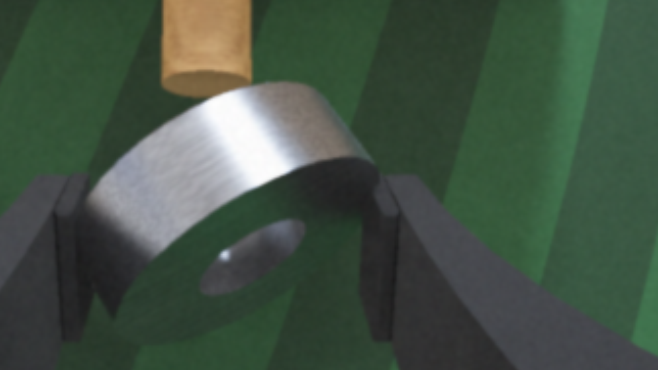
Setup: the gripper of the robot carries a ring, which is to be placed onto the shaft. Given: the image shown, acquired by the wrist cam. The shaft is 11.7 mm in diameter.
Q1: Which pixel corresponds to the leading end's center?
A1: (204, 183)
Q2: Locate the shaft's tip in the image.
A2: (206, 84)
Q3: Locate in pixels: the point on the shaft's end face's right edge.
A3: (250, 84)
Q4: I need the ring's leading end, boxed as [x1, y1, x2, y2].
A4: [72, 80, 327, 272]
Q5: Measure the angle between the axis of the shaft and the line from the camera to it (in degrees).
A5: 72°
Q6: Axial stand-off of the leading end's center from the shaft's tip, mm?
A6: 13.2 mm
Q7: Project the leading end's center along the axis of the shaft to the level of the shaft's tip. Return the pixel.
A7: (205, 86)
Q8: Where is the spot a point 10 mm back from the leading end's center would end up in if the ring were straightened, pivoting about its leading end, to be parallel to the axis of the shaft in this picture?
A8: (204, 261)
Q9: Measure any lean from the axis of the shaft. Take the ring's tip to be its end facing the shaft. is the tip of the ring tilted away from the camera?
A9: yes
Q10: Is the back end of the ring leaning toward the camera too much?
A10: Yes
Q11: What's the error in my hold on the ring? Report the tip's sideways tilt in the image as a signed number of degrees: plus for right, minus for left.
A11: -29°
